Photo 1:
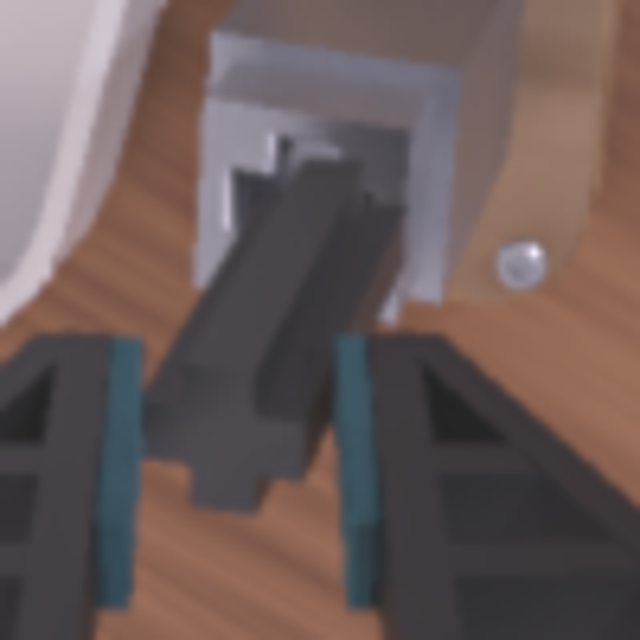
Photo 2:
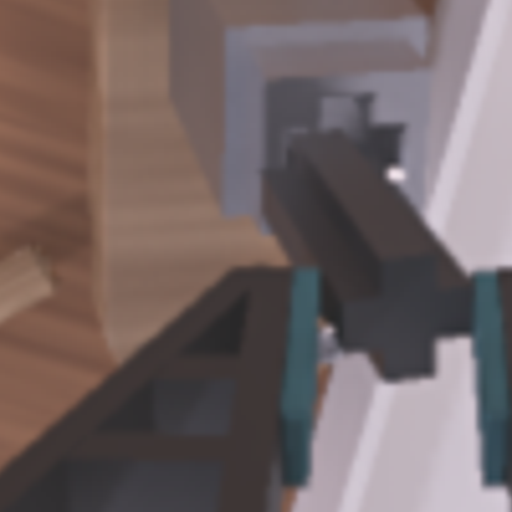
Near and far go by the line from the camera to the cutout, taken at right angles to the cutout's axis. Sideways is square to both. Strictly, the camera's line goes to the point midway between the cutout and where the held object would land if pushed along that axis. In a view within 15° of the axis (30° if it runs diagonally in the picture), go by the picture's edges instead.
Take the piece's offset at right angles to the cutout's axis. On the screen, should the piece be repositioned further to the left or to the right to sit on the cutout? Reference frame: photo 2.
It should be repositioned further to the right.

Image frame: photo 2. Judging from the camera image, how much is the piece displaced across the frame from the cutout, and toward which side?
3.8 mm toward the left

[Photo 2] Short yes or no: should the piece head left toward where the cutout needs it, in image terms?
No

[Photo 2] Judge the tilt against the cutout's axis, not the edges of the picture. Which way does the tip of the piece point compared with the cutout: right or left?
Left

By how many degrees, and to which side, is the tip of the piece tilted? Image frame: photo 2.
2° to the left

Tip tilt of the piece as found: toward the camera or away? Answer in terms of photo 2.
As found, the tip is tilted 3° away from the camera.

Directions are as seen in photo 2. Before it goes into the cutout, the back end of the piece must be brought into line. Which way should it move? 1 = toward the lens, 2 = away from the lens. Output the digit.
2

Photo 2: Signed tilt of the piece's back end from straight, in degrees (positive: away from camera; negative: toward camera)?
-3°
